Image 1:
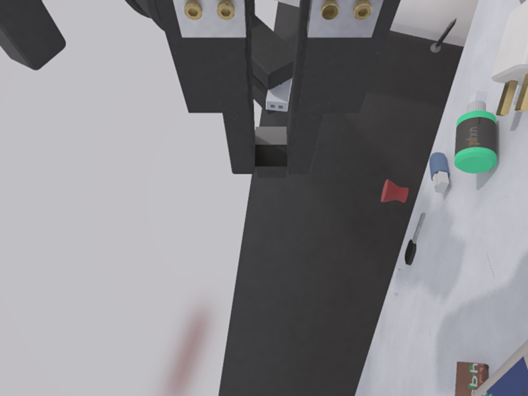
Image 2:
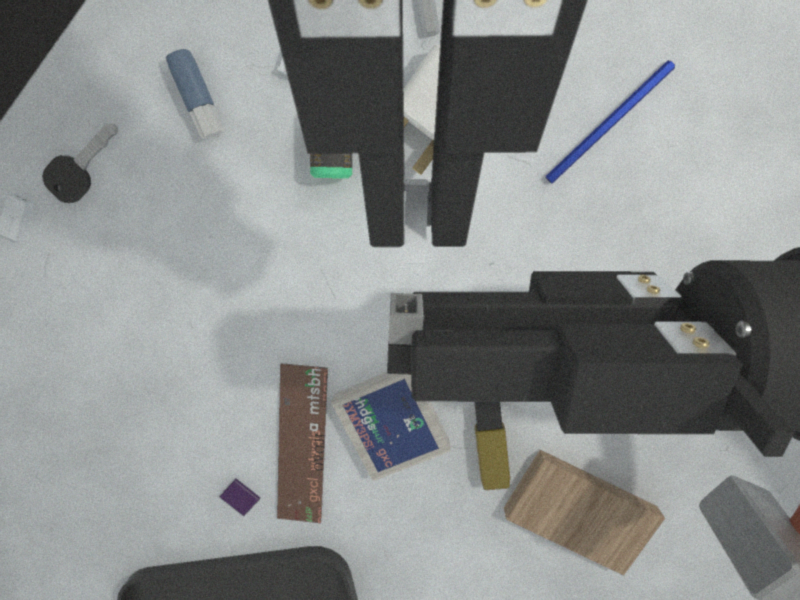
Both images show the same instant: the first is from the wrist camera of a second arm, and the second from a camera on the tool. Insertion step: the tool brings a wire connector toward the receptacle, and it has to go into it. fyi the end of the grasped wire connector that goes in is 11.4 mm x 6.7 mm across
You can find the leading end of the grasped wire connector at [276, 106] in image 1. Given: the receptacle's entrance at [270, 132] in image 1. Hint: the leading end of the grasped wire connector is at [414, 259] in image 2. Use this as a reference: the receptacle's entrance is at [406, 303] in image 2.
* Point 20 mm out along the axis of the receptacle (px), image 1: [270, 101]
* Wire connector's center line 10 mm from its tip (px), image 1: [279, 92]
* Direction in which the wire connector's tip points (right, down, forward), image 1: [-0.15, 0.89, -0.43]
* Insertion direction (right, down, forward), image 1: [0.00, 0.92, -0.40]
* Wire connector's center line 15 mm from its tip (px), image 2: [415, 212]
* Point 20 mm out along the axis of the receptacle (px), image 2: [410, 248]
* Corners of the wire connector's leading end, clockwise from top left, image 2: [404, 254], [424, 254], [425, 264], [404, 263]
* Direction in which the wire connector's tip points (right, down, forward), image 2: [-0.01, 0.94, 0.35]
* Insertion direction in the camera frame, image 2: [-0.05, 0.87, 0.49]
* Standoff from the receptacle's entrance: 15.0 mm
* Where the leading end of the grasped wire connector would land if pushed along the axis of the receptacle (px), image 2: [411, 299]
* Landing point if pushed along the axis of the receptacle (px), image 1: [277, 130]

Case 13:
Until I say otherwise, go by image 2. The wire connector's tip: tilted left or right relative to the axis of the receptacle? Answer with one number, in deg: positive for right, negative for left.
3

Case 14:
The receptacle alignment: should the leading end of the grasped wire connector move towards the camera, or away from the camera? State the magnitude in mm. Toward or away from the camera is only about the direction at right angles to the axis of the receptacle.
3.3 mm towards

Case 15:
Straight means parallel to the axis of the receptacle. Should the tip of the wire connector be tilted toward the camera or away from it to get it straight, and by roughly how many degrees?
Away from the camera, 9°

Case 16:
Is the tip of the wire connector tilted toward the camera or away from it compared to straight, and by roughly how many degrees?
Toward the camera, 9°

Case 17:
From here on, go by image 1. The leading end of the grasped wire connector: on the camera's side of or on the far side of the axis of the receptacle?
Camera's side
